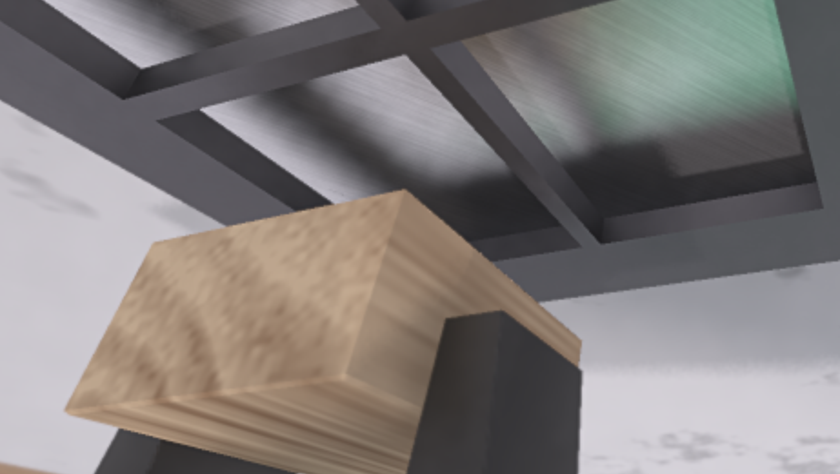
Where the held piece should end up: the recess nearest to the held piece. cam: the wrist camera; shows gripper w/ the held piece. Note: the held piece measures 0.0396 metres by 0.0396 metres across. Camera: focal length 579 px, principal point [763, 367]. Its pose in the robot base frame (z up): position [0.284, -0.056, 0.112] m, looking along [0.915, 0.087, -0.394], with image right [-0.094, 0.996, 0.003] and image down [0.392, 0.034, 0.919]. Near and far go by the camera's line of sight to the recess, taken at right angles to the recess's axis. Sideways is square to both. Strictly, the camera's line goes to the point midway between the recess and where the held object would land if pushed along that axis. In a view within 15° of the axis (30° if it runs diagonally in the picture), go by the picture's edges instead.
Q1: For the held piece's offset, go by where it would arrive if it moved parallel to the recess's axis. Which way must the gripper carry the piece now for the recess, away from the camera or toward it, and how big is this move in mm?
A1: Toward the camera, 3.2 mm.
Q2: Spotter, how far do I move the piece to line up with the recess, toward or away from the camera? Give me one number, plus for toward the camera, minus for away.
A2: +3.2 mm
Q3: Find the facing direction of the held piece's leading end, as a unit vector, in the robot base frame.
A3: [0.03, 0.00, -1.00]
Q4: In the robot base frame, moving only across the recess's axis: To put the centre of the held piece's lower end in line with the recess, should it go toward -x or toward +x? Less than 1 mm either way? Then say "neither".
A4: -x
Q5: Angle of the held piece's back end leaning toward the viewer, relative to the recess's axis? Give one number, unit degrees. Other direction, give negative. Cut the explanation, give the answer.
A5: 1
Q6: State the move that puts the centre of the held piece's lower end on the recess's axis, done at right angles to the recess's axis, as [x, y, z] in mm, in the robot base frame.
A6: [-4.6, -1.5, 0.0]
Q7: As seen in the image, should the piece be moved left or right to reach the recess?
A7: Left
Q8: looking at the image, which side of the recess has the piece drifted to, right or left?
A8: right
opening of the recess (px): [400, 193]
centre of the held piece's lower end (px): [399, 296]
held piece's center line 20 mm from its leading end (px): [363, 419]
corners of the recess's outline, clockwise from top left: [154, 120], [405, 55], [582, 247], [397, 277]
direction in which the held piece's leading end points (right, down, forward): [-0.01, -0.91, 0.42]
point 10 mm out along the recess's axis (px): [384, 246]
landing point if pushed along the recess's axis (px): [423, 212]
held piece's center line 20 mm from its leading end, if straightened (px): [365, 420]
